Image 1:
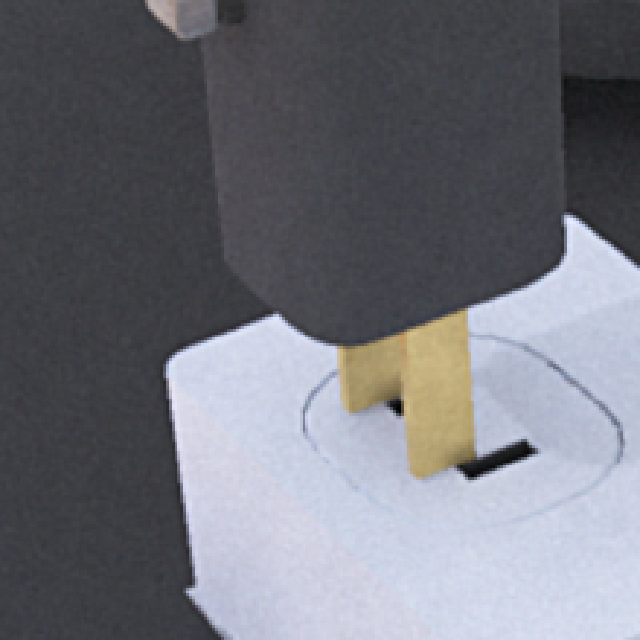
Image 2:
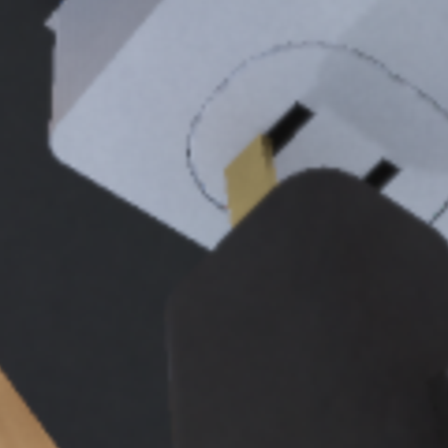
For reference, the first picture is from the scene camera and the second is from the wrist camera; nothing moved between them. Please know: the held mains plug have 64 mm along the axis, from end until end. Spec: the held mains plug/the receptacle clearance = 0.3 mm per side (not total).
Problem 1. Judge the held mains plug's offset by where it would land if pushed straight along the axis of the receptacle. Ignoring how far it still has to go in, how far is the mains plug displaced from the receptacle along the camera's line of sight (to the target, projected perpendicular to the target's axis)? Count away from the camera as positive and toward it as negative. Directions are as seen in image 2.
+1.9 mm
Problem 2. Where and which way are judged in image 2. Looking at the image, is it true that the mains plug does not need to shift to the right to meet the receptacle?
No
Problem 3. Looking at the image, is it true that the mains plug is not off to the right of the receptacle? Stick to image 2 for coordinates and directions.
Yes
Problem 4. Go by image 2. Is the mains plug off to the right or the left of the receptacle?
It's off to the left.
